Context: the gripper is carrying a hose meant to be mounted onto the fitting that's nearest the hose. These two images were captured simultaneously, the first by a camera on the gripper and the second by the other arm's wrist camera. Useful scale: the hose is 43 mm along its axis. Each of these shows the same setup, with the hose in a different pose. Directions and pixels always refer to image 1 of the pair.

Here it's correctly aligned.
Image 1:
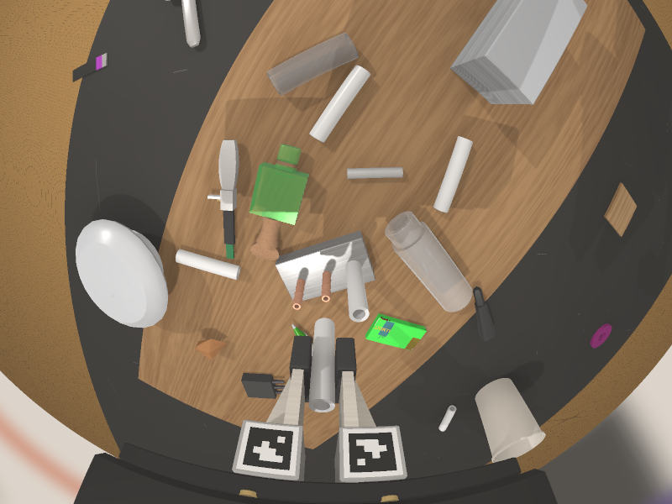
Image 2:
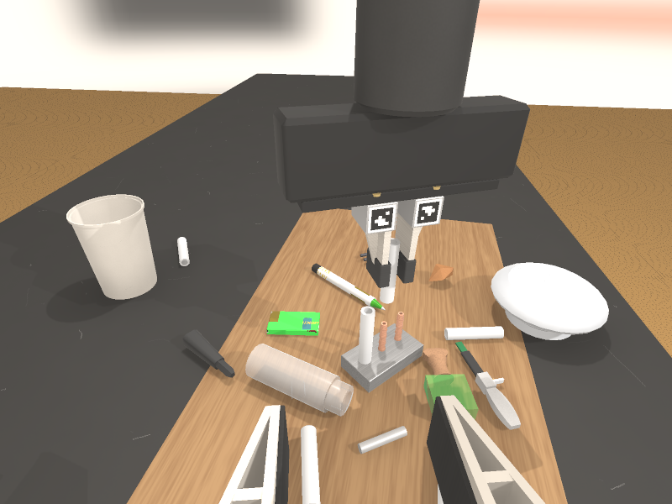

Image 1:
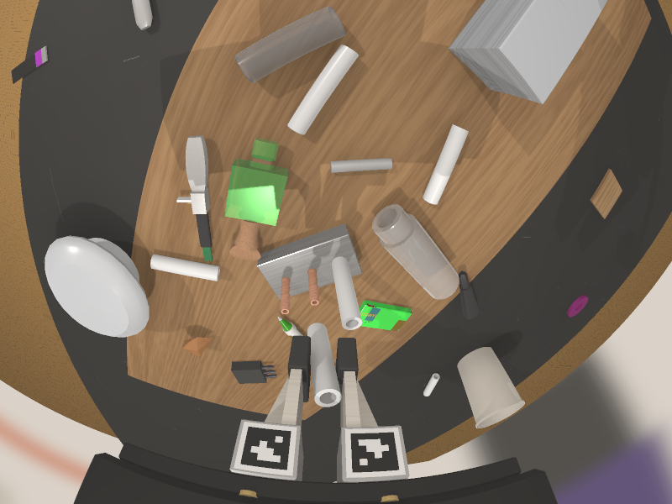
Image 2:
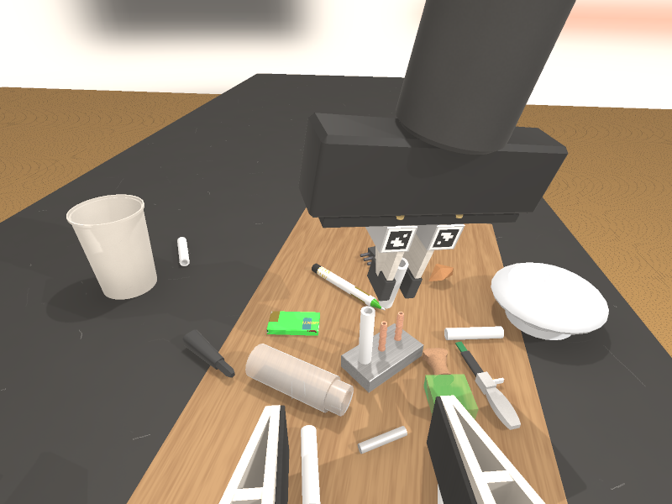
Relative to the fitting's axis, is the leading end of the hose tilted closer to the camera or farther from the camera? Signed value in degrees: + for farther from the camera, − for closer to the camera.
20
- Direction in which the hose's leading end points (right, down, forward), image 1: [-0.14, -0.28, 0.95]

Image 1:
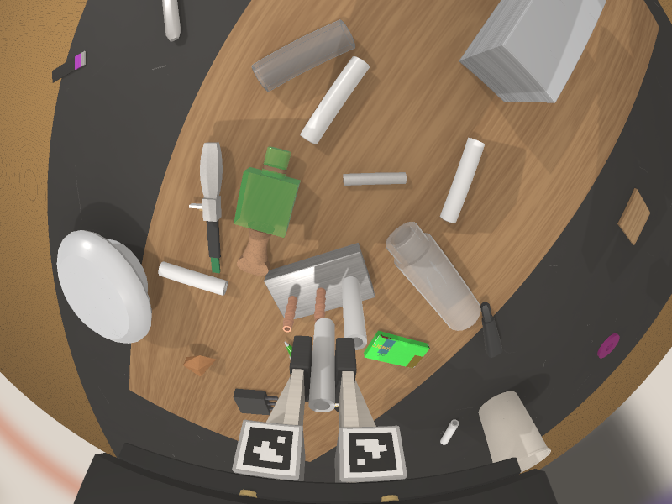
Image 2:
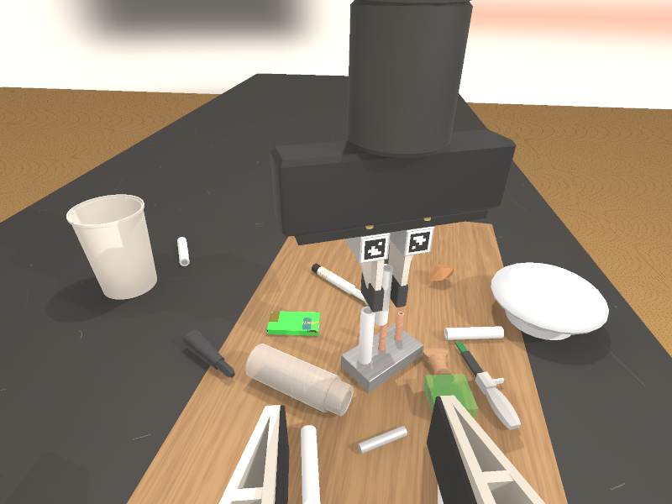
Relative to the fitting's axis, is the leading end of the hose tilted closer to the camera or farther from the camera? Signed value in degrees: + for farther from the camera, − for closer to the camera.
0
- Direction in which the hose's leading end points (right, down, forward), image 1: [-0.01, -0.44, 0.90]

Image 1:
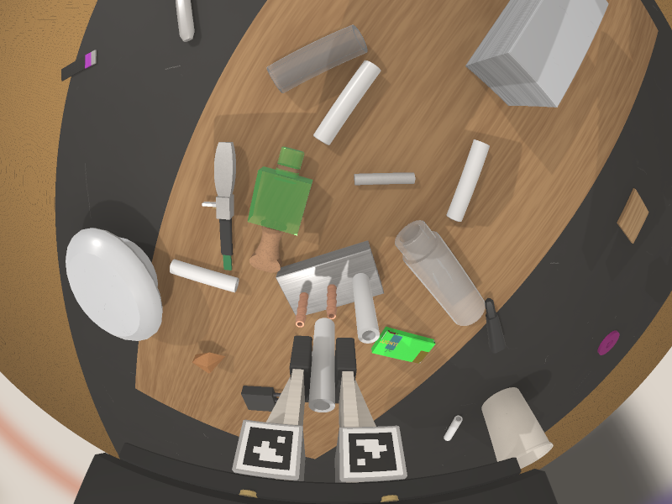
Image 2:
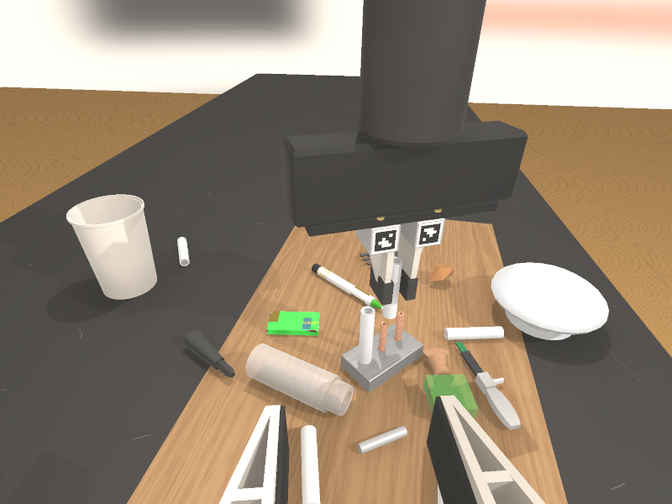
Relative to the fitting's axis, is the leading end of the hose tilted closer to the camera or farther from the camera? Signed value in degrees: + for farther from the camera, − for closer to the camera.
0
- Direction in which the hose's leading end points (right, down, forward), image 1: [-0.01, -0.44, 0.90]

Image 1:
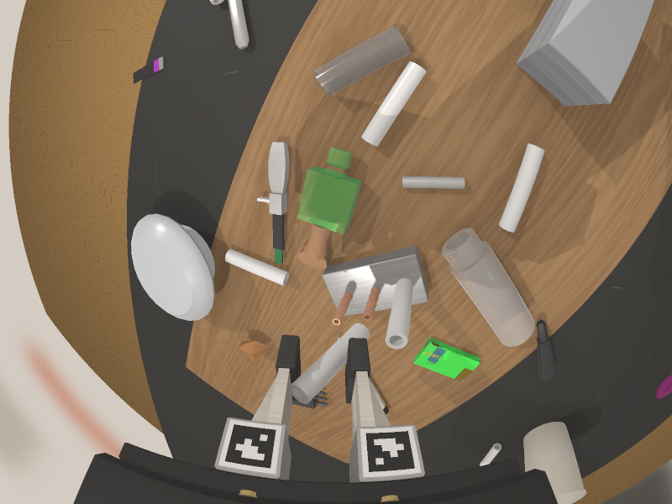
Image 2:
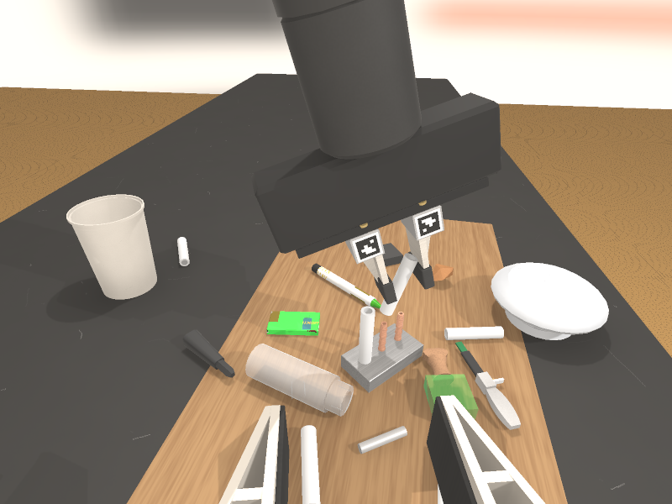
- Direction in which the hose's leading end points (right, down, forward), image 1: [0.56, -0.33, 0.76]
